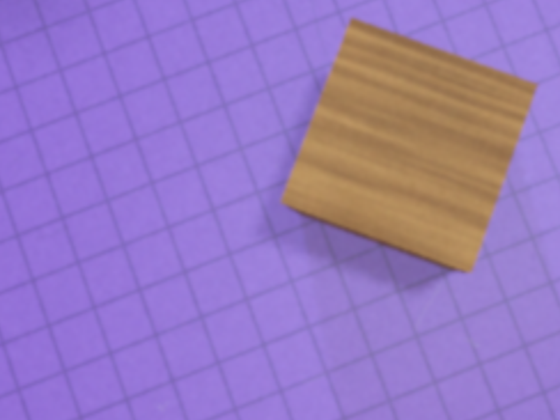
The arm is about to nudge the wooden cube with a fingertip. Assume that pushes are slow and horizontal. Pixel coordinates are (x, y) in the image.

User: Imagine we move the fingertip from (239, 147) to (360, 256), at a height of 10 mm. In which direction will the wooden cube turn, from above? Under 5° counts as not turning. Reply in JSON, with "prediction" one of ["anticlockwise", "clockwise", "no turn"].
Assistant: {"prediction": "anticlockwise"}
